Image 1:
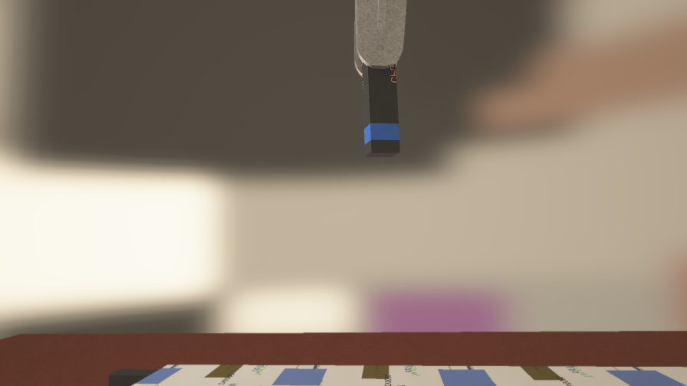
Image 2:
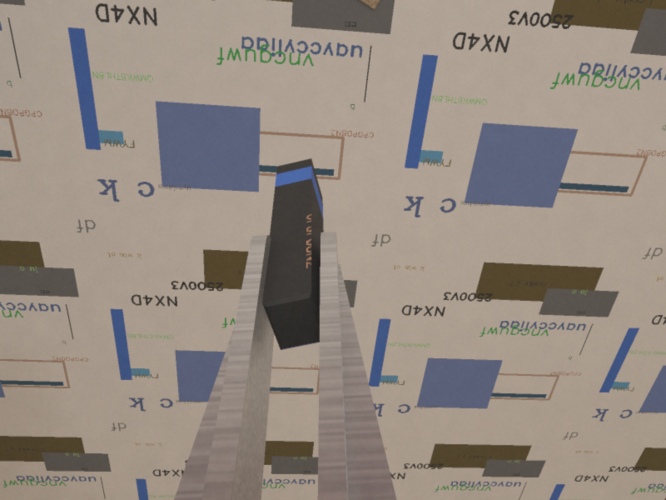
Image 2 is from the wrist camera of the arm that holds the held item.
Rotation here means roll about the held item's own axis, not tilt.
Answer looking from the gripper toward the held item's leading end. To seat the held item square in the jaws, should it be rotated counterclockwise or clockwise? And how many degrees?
clockwise, 10 degrees
